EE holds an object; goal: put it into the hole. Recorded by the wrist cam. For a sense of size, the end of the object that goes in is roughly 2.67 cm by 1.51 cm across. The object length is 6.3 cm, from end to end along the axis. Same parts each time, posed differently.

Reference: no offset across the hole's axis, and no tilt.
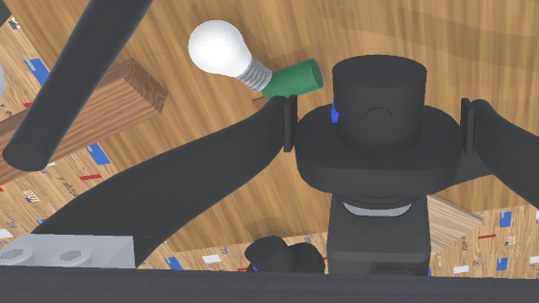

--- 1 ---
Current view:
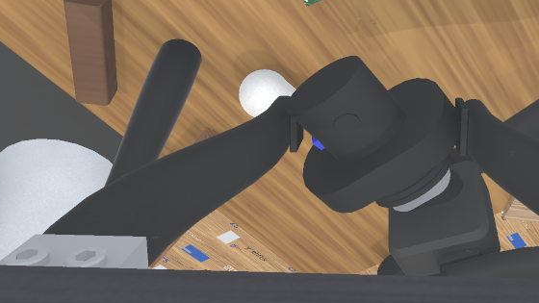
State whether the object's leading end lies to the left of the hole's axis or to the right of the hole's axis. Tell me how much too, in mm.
Left, 2.4 mm
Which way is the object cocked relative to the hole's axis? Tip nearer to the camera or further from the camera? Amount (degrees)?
Further, 0.8°
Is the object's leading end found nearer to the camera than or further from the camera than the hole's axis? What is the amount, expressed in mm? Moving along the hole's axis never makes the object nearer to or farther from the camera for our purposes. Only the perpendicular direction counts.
Further, 0.9 mm
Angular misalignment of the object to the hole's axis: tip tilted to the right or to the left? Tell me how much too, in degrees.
Right, 9.8°

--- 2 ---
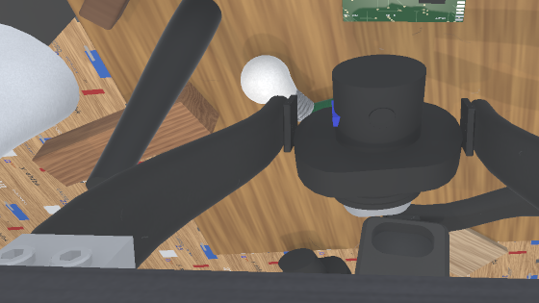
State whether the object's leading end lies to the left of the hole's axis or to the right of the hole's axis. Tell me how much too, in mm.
Left, 10.9 mm
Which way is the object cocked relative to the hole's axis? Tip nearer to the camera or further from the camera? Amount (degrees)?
0.0°
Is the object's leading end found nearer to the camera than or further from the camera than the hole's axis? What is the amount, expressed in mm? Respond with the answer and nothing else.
Nearer, 2.1 mm
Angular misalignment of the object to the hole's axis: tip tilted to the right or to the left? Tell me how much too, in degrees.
0.0°

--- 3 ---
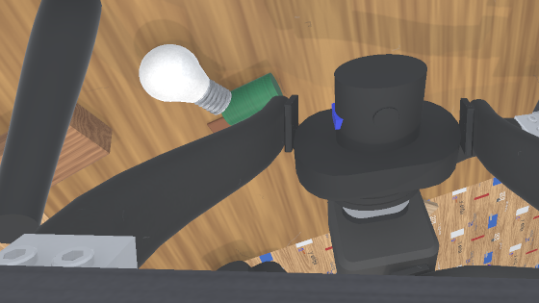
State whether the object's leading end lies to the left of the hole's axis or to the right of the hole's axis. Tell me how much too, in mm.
Left, 0.1 mm
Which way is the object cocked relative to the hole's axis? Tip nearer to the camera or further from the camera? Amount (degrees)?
Further, 0.1°
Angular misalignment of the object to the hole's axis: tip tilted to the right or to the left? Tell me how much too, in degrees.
Right, 0.3°

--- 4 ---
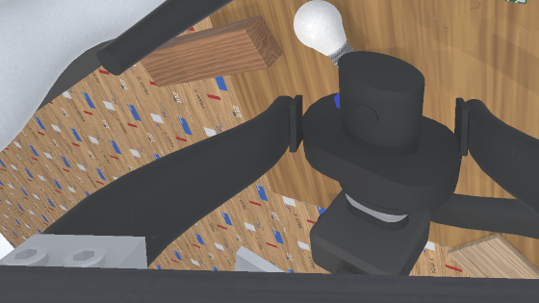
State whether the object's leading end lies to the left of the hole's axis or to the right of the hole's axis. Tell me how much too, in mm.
0.0 mm
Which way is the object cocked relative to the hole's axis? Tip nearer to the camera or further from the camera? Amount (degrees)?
0.0°
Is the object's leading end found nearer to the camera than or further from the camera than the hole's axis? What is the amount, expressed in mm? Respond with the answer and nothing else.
0.0 mm
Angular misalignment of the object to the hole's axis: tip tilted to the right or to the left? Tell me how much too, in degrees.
0.0°

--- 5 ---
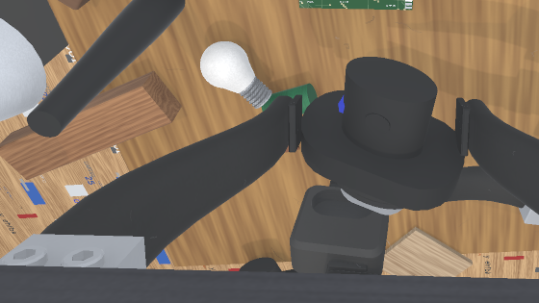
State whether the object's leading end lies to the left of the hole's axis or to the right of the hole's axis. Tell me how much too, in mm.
Right, 12.3 mm
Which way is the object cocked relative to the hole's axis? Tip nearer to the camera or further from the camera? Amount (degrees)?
Further, 13.1°
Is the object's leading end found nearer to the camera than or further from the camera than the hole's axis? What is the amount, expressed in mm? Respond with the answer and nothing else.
Nearer, 10.8 mm
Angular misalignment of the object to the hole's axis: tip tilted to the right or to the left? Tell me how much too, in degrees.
Left, 3.6°

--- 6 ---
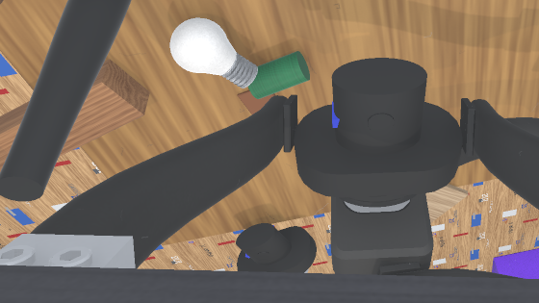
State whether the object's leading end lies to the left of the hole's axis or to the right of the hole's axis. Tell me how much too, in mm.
0.0 mm
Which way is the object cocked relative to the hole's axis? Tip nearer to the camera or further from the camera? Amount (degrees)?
Nearer, 0.1°
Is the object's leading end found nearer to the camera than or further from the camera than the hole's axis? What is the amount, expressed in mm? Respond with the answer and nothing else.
0.0 mm
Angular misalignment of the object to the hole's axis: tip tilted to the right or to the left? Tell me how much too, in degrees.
Right, 0.1°

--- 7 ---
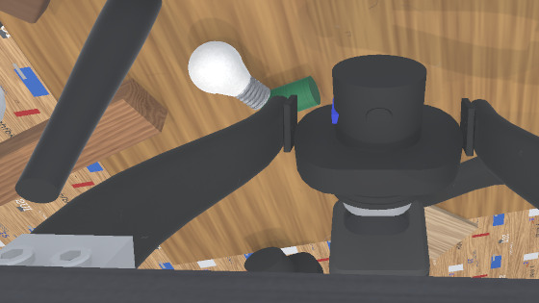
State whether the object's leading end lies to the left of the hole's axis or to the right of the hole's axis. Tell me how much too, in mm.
0.0 mm
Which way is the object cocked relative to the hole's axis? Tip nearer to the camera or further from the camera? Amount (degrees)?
Nearer, 0.1°
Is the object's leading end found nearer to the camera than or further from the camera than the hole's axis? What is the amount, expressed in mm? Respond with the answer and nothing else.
Further, 0.1 mm
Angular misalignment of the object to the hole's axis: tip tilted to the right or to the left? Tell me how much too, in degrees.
Left, 0.1°
